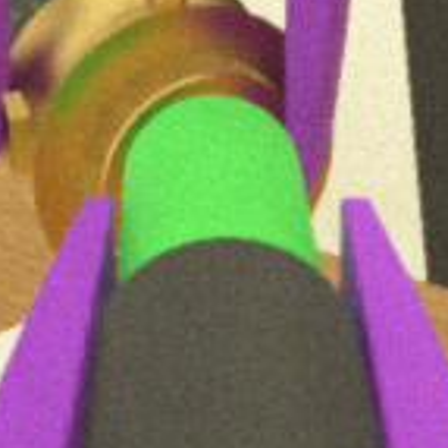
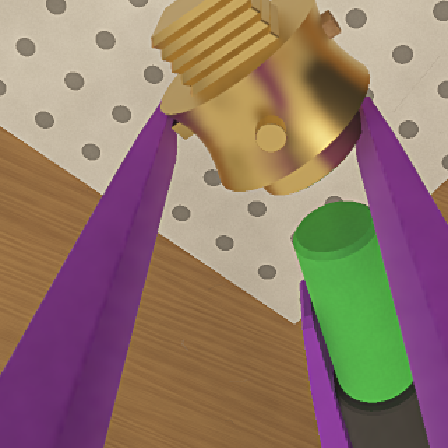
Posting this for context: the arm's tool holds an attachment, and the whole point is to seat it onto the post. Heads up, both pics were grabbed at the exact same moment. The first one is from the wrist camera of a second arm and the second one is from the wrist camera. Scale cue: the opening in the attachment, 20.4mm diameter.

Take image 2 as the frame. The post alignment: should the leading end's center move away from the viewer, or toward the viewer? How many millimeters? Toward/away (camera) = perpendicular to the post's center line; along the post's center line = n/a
7.6 mm toward

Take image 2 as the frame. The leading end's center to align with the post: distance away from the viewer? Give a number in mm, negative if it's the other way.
-7.6

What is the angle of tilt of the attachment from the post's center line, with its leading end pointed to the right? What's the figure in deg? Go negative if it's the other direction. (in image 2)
+18.7

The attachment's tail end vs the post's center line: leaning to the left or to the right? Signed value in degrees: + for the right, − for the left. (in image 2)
-18.7
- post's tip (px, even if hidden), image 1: x=212, y=175
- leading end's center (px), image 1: x=210, y=183
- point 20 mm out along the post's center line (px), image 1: x=207, y=112
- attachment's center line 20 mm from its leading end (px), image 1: x=160, y=127
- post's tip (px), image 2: x=333, y=225
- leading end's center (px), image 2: x=313, y=148
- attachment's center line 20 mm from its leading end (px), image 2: x=262, y=82
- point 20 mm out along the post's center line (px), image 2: x=309, y=147
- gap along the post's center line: 15.4 mm
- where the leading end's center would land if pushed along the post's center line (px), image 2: x=331, y=205
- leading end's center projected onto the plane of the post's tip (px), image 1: x=214, y=237
